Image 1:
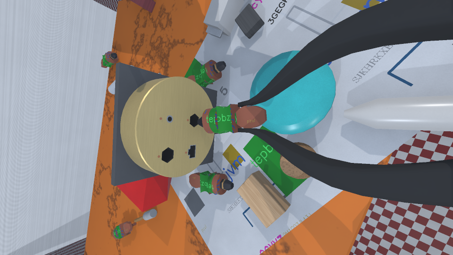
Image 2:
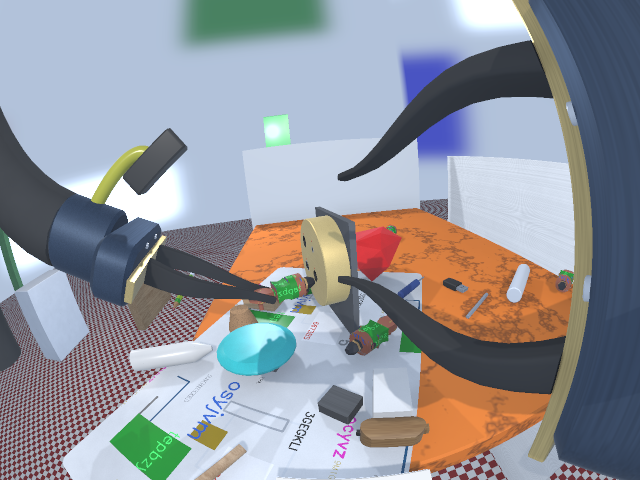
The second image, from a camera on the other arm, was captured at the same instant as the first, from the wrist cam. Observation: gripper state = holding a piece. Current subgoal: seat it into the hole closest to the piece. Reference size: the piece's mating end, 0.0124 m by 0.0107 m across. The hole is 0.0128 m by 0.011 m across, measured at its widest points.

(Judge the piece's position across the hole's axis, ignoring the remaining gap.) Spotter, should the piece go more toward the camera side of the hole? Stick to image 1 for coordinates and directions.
Yes
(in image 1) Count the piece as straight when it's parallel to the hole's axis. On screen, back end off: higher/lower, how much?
Higher, 8°
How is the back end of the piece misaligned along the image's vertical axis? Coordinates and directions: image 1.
Tilted up
